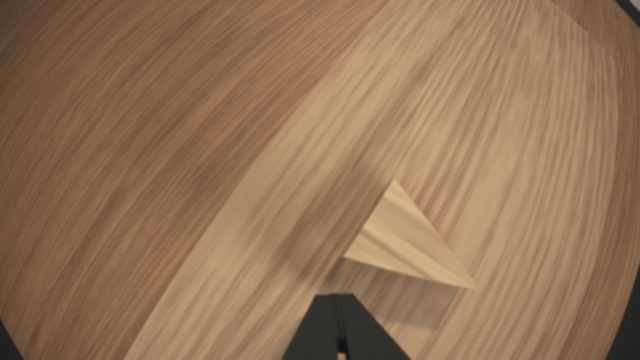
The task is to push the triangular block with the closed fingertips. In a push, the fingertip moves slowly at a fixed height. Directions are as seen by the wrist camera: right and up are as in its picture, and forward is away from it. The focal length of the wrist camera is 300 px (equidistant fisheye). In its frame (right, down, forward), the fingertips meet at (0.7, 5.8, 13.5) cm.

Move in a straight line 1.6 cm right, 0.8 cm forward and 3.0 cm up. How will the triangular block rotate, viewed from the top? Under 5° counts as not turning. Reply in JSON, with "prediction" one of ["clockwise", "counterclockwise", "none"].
{"prediction": "clockwise"}
